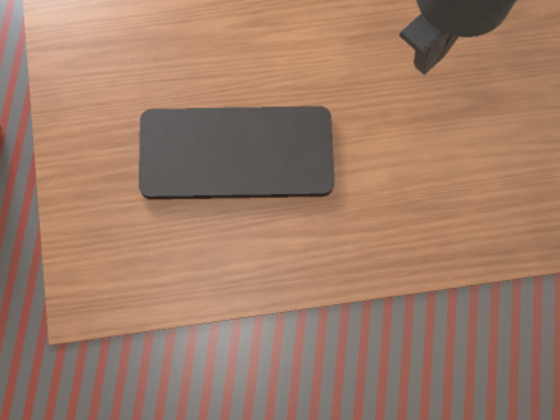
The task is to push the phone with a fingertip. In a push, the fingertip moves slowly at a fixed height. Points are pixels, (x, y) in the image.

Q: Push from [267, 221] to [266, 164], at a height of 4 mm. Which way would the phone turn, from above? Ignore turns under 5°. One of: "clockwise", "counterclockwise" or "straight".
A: counterclockwise
